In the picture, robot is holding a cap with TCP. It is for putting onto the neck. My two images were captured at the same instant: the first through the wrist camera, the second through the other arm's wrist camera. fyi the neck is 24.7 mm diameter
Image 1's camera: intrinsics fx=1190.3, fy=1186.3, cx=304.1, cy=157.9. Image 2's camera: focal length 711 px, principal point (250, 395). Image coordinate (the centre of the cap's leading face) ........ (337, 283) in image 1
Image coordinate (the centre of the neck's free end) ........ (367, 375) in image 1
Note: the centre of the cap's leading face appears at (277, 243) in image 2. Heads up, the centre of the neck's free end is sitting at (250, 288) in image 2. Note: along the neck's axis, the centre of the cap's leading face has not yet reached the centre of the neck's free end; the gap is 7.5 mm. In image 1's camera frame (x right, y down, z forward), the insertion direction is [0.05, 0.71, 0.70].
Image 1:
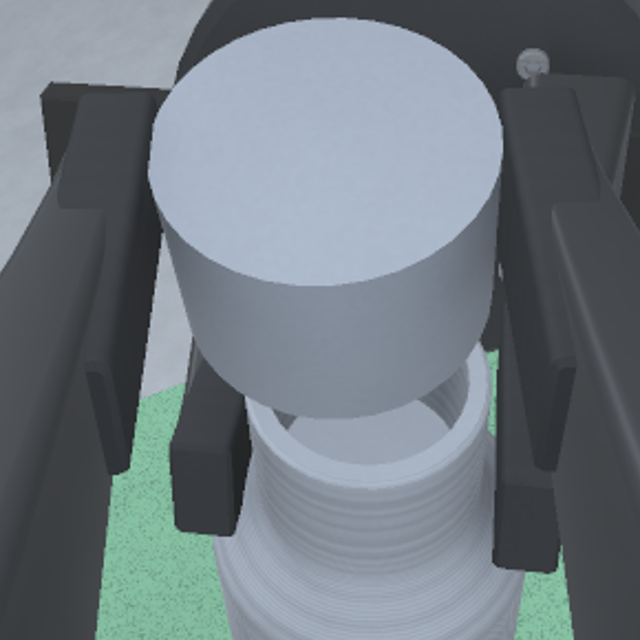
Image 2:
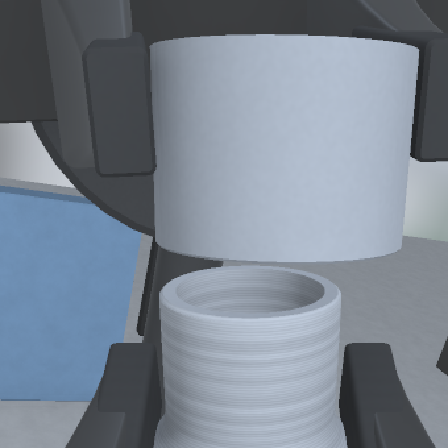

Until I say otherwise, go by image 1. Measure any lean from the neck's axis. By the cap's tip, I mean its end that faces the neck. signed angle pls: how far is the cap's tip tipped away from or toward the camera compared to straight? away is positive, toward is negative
+5°
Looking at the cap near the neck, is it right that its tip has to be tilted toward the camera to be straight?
Yes
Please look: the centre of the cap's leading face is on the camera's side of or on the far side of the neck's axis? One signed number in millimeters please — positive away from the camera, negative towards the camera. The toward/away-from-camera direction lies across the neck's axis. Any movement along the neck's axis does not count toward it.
5.7
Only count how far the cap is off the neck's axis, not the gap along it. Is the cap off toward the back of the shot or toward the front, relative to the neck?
Toward the back
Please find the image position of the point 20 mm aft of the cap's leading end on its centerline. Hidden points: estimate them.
(324, 151)
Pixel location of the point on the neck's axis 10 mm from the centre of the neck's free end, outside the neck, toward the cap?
(366, 313)
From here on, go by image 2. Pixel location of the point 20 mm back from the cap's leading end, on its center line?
(283, 66)
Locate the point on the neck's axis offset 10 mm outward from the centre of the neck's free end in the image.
(250, 214)
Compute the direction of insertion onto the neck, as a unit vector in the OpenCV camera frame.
[0.00, 0.90, 0.43]
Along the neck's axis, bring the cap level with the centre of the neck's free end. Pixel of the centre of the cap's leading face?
(276, 301)
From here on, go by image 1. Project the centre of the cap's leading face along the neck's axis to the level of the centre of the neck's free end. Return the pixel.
(339, 329)
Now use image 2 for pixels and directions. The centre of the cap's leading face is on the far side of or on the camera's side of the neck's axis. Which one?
Camera's side
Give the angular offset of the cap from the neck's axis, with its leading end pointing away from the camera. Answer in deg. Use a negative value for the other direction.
-5
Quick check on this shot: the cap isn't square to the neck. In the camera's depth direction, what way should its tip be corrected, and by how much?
Away from the camera, 5°
